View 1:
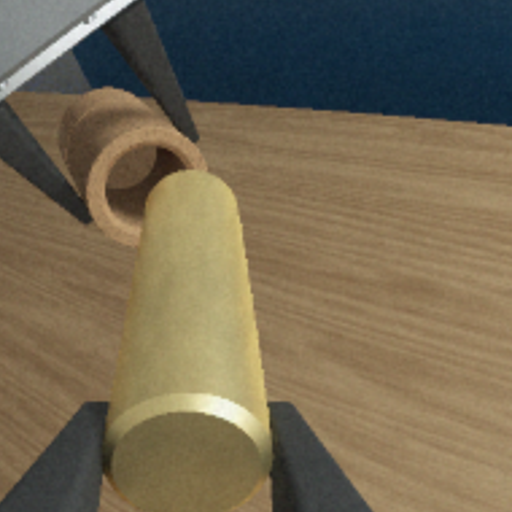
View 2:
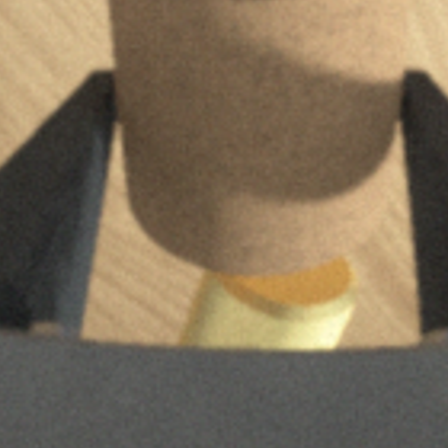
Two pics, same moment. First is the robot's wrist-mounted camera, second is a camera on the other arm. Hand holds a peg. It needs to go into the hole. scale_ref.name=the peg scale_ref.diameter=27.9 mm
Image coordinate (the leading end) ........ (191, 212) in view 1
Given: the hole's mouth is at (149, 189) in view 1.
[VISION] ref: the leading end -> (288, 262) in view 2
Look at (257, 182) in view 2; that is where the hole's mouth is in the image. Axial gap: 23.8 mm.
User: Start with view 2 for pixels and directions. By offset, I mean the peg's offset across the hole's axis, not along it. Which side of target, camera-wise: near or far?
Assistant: Far.
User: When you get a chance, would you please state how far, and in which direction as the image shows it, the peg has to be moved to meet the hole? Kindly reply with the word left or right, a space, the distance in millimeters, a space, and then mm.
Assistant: left 5.6 mm
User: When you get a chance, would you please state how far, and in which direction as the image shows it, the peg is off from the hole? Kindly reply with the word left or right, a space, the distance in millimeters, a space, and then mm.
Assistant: right 5.6 mm
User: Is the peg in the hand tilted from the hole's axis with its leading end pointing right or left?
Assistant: Right
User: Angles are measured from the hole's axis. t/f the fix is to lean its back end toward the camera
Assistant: false
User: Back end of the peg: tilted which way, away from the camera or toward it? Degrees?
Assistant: Toward the camera, 9°
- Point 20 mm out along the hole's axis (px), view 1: (165, 209)
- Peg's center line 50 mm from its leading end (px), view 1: (190, 289)
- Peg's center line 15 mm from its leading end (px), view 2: (264, 319)
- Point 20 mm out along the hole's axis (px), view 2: (256, 264)
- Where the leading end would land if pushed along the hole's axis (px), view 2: (293, 165)
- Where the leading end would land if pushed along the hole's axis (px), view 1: (169, 188)
